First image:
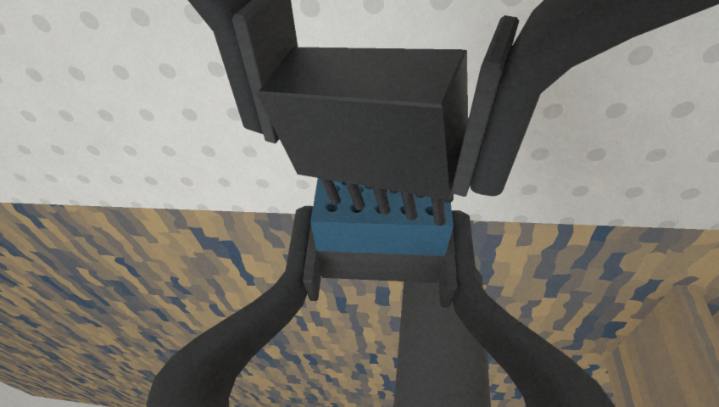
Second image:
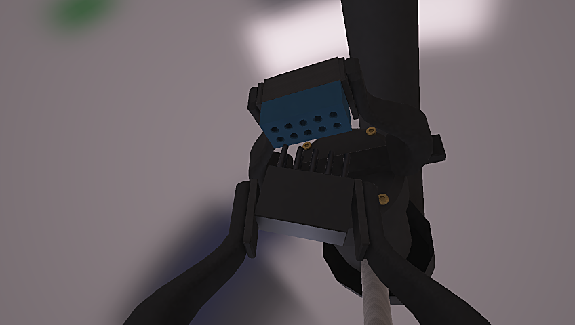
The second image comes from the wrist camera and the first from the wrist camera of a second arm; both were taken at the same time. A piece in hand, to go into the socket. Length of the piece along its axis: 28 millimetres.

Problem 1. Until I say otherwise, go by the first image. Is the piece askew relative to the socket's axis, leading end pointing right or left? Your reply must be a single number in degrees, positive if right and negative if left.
11
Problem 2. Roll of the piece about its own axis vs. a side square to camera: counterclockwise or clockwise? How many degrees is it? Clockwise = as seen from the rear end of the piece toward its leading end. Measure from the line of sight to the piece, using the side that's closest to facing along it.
31° clockwise
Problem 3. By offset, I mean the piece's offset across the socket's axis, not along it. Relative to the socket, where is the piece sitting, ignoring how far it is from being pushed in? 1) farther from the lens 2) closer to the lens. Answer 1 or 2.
2
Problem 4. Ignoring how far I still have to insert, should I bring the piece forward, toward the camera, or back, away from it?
I should bring it back.
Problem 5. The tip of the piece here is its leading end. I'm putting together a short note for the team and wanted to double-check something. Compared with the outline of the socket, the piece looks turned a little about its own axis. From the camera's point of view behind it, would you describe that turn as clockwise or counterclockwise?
Clockwise
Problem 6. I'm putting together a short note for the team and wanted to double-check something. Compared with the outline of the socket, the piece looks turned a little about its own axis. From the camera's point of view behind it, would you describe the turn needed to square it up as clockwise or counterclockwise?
Counterclockwise
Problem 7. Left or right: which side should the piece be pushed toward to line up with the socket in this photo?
left
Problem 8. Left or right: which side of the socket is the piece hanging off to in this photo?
right
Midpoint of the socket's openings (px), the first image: (381, 198)
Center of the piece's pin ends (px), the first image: (389, 199)
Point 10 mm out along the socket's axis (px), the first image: (382, 164)
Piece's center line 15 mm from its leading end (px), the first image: (374, 140)
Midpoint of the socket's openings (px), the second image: (305, 127)
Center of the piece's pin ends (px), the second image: (315, 154)
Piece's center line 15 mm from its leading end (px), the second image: (307, 193)
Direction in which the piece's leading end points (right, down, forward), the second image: [0.22, -0.83, 0.51]
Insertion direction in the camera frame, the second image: [0.04, -0.81, 0.59]
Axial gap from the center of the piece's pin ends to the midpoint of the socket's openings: 7.2 mm
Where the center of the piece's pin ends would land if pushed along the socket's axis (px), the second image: (315, 138)
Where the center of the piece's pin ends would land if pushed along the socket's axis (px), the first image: (388, 222)
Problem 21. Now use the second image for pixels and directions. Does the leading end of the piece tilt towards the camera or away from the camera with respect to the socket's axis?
Towards
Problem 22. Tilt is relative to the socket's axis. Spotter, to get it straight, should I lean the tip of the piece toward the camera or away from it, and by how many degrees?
Away from the camera, 4°
